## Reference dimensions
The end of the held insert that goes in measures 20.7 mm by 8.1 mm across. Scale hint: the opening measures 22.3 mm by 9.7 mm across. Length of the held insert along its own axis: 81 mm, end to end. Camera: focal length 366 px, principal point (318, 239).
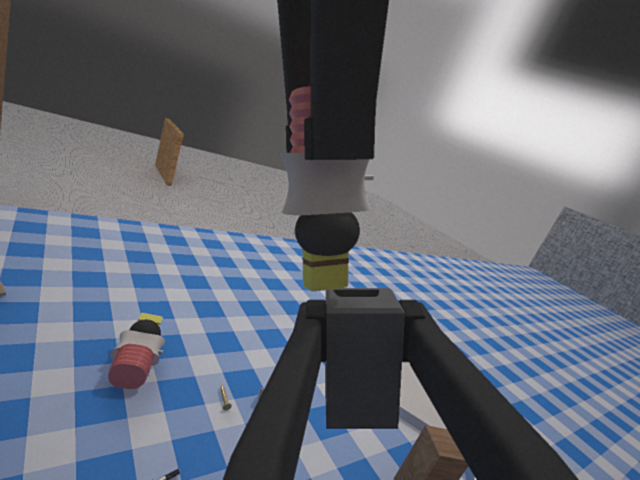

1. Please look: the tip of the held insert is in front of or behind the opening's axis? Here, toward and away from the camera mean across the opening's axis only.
in front
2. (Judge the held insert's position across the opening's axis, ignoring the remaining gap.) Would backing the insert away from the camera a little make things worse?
No
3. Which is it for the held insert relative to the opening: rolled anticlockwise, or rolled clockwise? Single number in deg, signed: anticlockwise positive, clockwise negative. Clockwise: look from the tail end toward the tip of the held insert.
18
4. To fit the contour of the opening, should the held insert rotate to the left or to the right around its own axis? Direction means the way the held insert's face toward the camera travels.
left
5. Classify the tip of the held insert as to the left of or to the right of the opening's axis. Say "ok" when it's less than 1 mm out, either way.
left
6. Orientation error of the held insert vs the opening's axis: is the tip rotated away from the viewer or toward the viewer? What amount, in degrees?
away, 1°
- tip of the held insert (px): (327, 286)
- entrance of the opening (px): (356, 292)
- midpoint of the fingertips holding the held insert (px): (325, 158)
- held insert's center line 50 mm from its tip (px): (327, 171)
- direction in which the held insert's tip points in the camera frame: [0.01, 0.97, 0.23]
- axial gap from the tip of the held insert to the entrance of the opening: 6.7 mm
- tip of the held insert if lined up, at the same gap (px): (357, 279)
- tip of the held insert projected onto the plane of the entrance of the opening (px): (327, 300)
